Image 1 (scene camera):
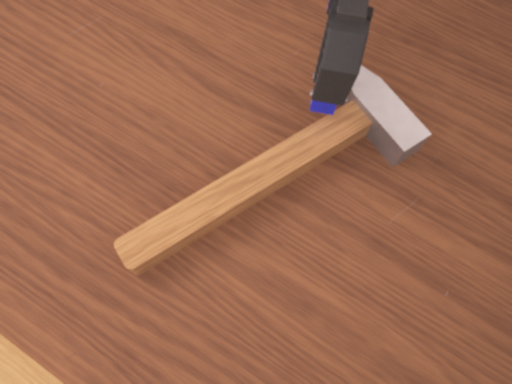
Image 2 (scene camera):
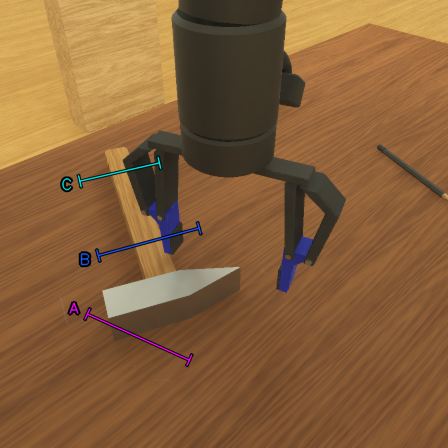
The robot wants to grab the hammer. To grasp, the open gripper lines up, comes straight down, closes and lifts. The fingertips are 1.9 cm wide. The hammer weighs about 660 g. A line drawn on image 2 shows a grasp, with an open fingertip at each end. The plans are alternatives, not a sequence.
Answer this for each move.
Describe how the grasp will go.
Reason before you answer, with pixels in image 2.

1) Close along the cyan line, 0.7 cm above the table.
Open fingertips: (79, 181) and (159, 162)
Way in: clear.
The fingers overlap it by 1.5 cm from their tips.
Width at the pads: 2.6 cm
Once gripped, the pads press on it head-on.
Weight: about 660 g
Center of mass: (160, 287), 19.6 cm horizontally from the middle of where it's gripped
That's more twist than the pads can resist.
Answer: It swings in the fingers, since they grip too far from its center of mass.

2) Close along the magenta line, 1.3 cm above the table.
Open fingertips: (87, 314) and (189, 360)
Way in: clear.
The fingers overlap it by 1.6 cm from their tips.
They meet a corner or a slope.
That's too steep for friction to hold.
Answer: It slips out as the fingers close.
